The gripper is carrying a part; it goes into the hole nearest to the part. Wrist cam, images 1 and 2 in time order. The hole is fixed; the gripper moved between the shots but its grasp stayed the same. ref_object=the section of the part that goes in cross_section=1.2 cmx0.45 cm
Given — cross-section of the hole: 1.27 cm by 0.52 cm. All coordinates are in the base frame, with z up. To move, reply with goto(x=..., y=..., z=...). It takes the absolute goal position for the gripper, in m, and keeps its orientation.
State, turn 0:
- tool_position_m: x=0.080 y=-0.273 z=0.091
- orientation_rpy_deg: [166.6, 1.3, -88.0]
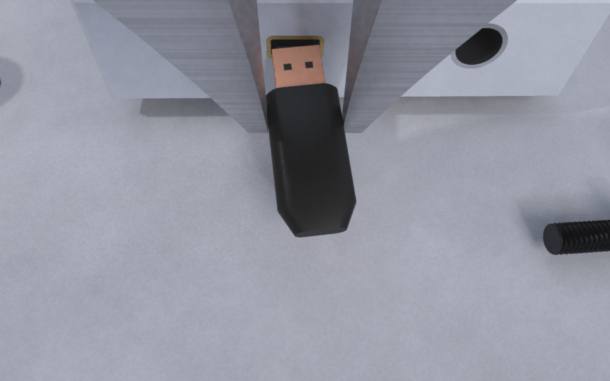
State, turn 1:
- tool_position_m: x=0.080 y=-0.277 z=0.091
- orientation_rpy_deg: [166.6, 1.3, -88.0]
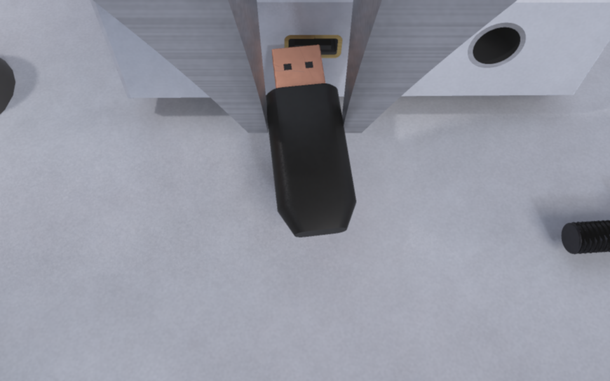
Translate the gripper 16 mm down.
goto(x=0.080, y=-0.277, z=0.075)

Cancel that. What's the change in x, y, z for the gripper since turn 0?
x=0.000 y=-0.004 z=0.000
